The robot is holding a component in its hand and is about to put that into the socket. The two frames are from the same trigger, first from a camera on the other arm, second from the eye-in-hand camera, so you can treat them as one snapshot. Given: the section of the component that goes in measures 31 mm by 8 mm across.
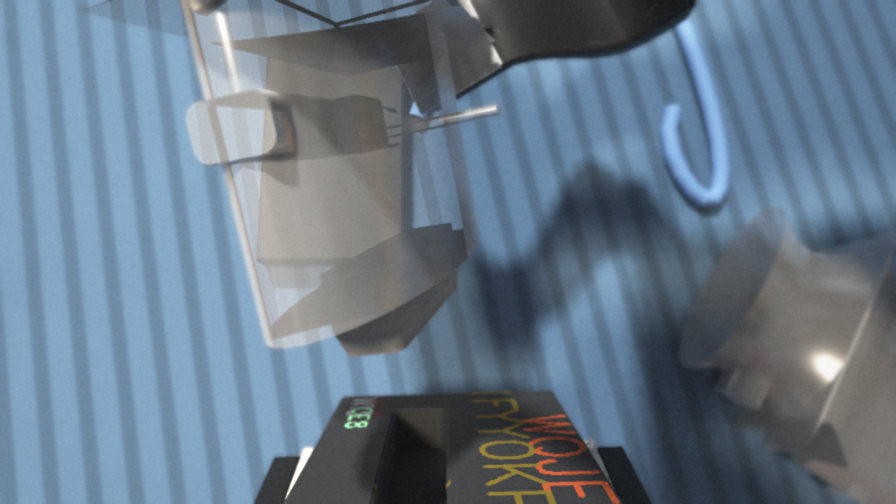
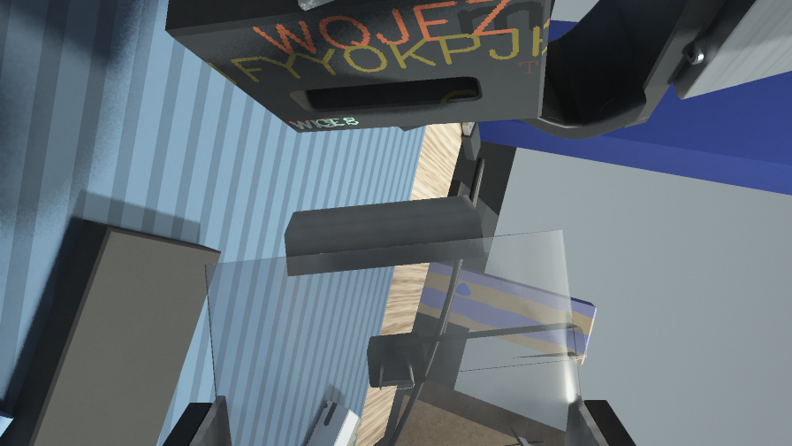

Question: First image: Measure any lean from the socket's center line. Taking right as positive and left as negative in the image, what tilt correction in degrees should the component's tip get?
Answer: -9°

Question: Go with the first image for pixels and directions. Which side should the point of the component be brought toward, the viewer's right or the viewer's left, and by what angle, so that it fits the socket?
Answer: The viewer's left, 9°

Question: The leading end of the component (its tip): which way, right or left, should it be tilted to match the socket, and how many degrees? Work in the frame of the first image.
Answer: Left, 9°

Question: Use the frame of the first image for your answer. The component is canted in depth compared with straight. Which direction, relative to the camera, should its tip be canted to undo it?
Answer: Toward the camera

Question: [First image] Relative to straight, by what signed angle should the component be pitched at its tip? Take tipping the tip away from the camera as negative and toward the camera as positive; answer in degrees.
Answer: +5°

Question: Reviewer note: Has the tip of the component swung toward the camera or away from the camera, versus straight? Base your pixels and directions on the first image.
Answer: The tip has swung 5° away from the camera.
